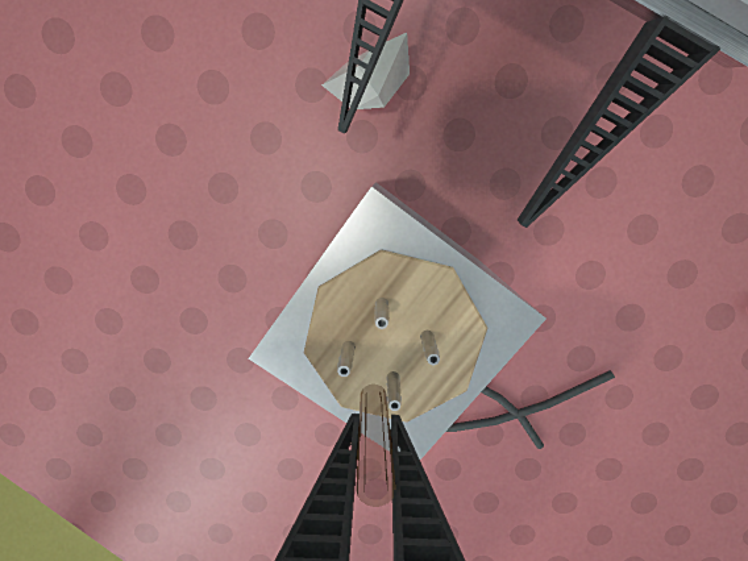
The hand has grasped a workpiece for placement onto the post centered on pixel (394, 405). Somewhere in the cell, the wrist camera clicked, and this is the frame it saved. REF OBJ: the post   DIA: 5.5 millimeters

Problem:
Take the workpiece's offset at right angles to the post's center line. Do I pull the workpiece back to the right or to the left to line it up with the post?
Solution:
right

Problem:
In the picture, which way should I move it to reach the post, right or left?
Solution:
right

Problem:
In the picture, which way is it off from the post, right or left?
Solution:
left

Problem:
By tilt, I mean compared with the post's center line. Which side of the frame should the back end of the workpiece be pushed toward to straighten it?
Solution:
Left

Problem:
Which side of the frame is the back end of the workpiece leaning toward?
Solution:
Right

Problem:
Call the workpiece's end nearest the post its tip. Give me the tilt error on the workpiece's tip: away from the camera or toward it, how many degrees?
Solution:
Away from the camera, 4°

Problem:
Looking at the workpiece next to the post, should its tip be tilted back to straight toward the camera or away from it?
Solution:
Its tip should be tilted back toward the camera.

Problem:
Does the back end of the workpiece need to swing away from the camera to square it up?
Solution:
Yes

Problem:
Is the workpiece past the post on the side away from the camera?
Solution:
No

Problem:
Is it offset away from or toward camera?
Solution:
Toward
